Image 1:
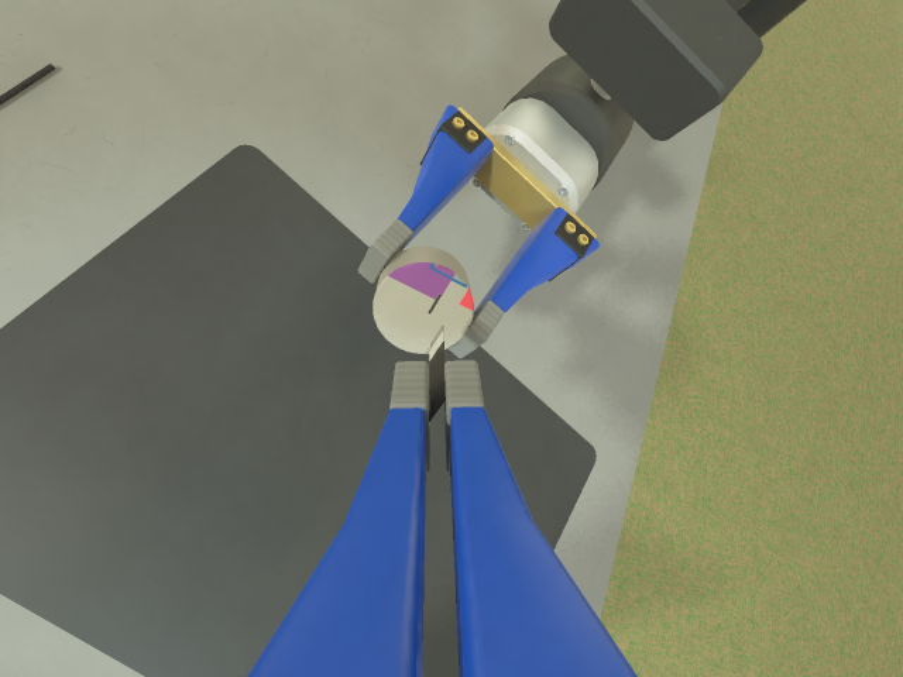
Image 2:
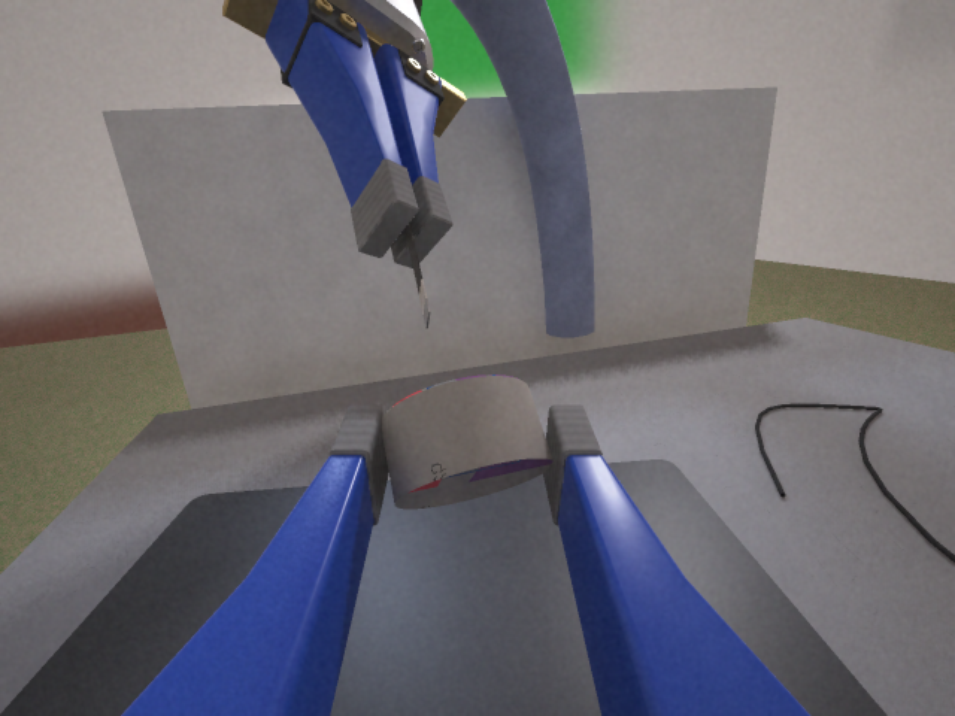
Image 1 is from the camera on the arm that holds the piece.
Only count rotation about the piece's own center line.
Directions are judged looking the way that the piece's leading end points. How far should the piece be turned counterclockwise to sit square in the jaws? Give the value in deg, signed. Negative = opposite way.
30.2
